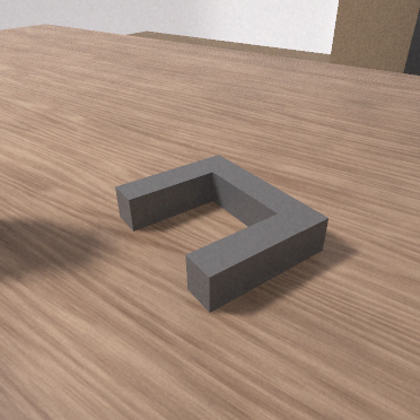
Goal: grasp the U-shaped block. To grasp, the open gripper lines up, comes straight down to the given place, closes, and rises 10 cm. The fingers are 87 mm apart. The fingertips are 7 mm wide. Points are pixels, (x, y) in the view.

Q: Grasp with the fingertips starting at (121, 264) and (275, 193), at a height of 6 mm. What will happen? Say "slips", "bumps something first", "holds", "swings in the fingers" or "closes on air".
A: holds
